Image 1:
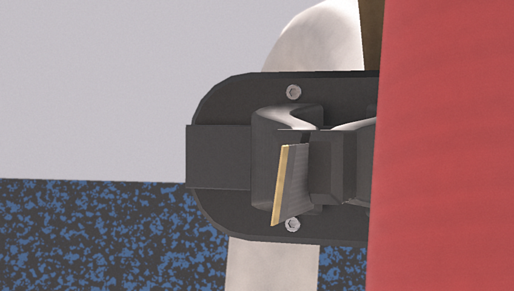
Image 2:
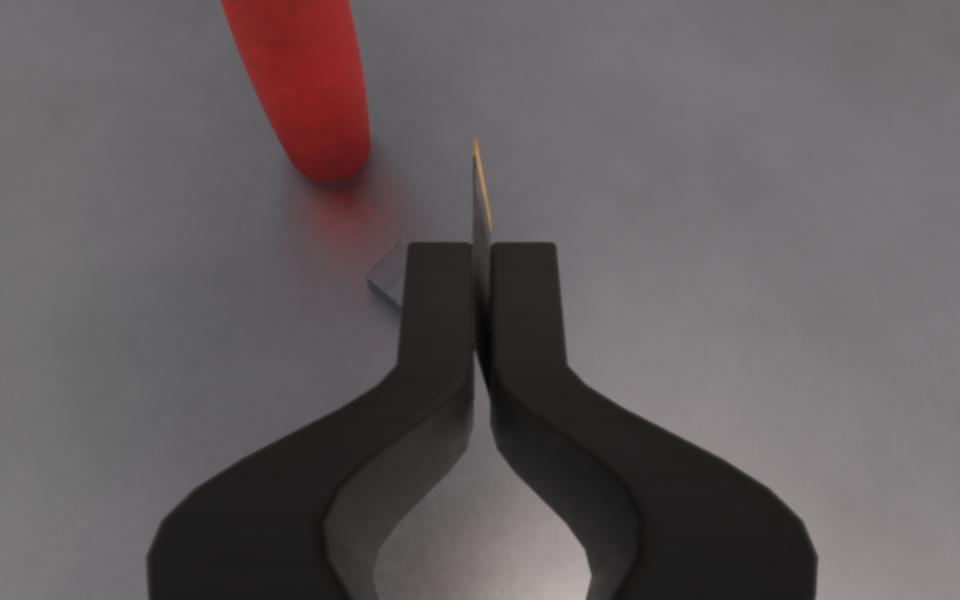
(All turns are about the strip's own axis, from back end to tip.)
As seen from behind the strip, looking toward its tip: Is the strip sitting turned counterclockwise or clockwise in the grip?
counterclockwise
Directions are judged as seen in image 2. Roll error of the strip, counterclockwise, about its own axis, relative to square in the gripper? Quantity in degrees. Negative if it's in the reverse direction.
8
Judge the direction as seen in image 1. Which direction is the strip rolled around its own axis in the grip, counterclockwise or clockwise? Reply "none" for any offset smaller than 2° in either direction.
clockwise
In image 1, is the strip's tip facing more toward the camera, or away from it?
toward
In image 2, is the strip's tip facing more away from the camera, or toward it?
away
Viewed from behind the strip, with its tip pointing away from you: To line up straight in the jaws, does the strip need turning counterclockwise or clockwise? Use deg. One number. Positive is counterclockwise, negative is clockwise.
-8
